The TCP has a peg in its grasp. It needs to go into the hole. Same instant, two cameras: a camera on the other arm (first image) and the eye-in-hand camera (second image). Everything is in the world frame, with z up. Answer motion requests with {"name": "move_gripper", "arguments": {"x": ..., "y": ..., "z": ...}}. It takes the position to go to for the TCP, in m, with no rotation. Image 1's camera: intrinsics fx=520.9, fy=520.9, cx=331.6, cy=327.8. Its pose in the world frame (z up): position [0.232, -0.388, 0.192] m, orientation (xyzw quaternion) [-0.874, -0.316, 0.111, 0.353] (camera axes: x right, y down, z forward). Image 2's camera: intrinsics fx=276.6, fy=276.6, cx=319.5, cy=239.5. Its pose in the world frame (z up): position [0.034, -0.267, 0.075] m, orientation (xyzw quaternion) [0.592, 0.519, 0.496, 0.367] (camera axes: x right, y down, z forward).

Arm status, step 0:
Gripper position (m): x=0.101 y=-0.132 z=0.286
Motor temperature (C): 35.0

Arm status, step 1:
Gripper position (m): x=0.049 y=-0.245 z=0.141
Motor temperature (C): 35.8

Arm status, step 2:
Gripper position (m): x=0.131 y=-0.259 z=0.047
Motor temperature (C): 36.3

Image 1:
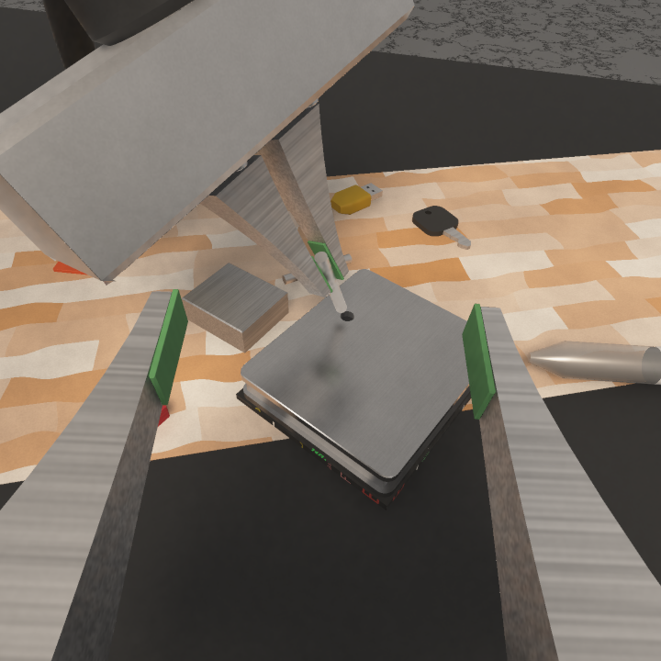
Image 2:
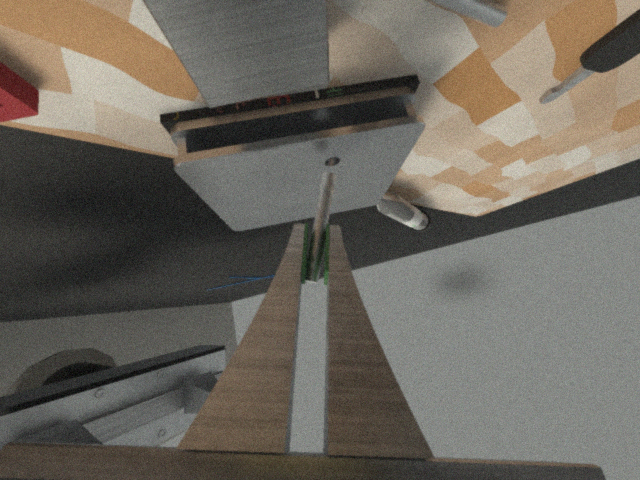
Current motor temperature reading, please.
36.3 C
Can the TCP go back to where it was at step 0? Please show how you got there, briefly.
Now at x=0.131 y=-0.259 z=0.047
Move by x=-0.030 y=0.127 z=0.239
x: 0.131 - 0.030 = 0.101
y: -0.259 + 0.127 = -0.132
z: 0.047 + 0.239 = 0.286
Final answer: {"name": "move_gripper", "arguments": {"x": 0.101, "y": -0.132, "z": 0.286}}
